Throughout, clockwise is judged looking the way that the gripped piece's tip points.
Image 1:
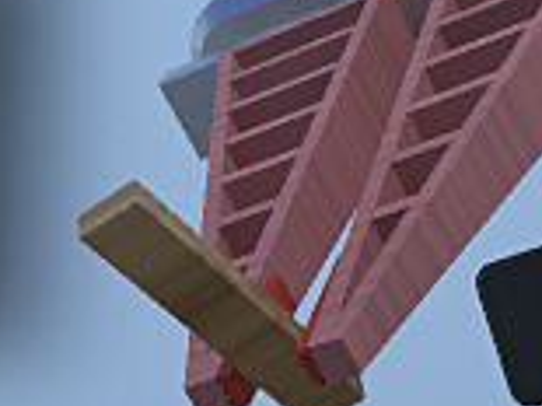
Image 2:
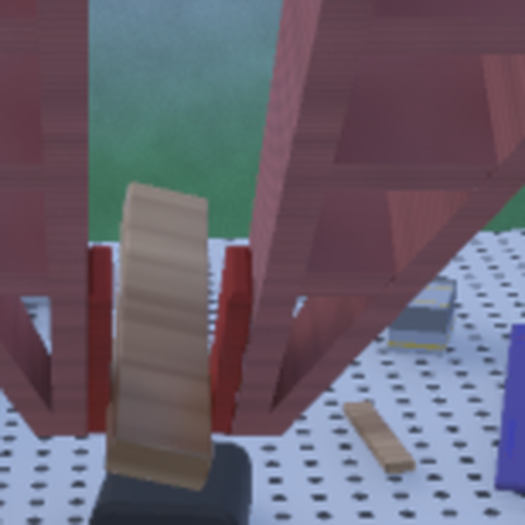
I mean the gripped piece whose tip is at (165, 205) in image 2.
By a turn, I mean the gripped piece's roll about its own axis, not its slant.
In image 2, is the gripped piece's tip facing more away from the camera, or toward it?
Away
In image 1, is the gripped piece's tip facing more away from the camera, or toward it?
Toward
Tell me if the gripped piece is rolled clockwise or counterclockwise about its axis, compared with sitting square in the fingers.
Clockwise
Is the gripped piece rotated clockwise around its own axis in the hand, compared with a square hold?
Yes
